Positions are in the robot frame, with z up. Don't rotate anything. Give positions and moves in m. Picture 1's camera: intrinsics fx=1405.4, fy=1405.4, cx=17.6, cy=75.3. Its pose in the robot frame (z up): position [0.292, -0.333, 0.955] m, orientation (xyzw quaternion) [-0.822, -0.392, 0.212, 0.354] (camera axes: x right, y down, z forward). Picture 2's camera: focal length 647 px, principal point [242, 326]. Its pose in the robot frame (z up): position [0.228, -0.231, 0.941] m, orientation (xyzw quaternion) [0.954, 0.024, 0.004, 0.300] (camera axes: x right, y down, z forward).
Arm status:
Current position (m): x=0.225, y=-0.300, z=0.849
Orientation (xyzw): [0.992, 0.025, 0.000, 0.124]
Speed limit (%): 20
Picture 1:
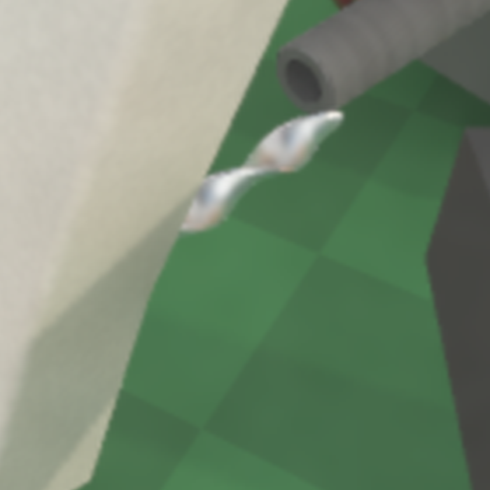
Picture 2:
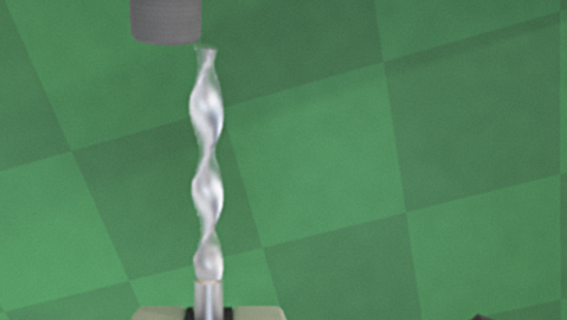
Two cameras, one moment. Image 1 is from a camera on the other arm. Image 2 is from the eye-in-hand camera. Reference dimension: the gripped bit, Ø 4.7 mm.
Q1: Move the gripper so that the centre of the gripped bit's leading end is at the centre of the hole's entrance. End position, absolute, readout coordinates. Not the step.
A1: x=0.220, y=-0.299, z=0.851
